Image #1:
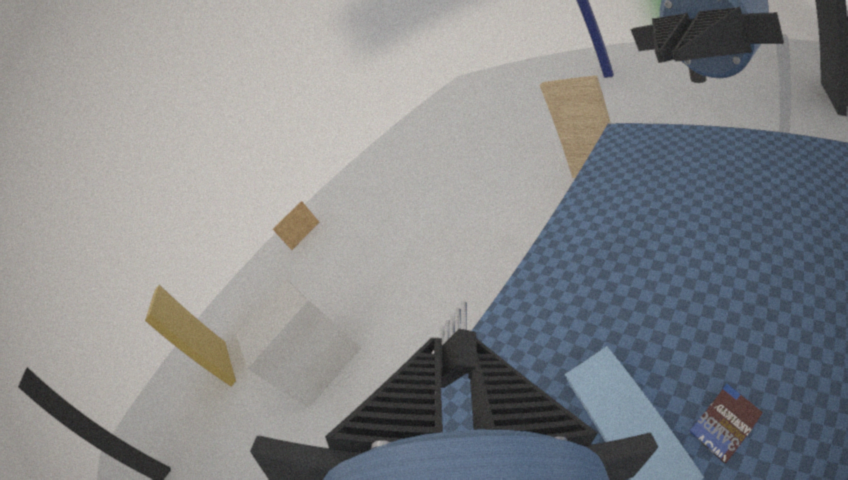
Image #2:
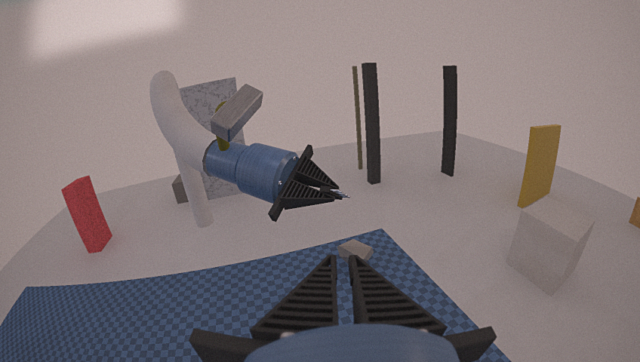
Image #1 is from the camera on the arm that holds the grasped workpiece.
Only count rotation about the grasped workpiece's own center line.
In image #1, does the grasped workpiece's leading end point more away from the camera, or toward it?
Away
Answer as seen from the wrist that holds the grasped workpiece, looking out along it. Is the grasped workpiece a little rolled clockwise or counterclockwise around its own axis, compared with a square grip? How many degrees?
Clockwise, 17.6 degrees
